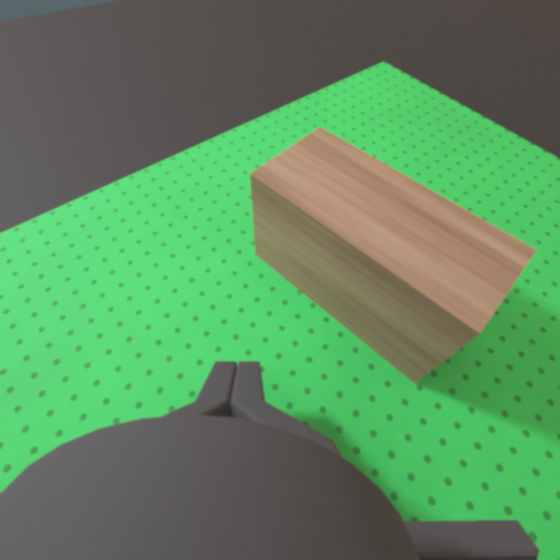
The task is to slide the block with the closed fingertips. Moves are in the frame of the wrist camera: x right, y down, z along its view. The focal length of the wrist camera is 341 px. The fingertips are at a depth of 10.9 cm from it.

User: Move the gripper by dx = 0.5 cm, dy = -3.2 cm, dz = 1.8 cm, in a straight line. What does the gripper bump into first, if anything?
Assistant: Nothing
